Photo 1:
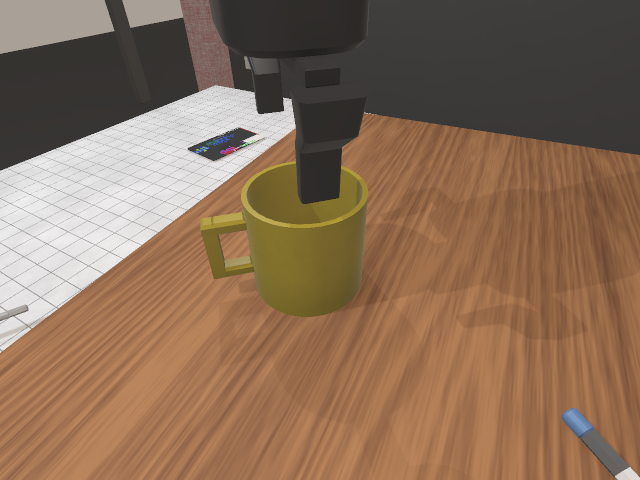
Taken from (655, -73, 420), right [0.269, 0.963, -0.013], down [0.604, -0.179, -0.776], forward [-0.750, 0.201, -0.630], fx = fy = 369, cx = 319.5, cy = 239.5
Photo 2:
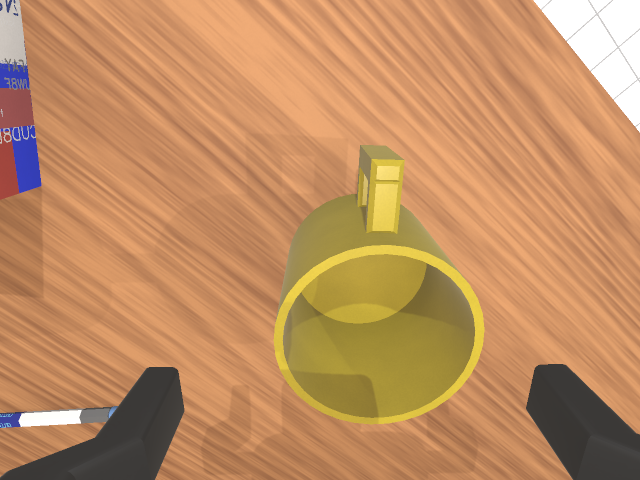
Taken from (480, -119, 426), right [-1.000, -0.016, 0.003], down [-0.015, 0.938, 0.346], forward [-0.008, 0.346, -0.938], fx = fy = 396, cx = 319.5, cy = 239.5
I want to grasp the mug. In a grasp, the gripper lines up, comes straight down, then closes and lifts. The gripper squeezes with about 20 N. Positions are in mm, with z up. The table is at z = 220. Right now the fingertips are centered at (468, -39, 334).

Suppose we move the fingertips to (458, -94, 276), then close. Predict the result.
It's held firmly, and lifts cleanly.

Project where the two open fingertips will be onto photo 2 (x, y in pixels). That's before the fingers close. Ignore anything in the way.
(244, 166) and (509, 164)

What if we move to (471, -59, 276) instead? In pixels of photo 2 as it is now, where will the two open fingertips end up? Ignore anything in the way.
(217, 251) and (462, 249)
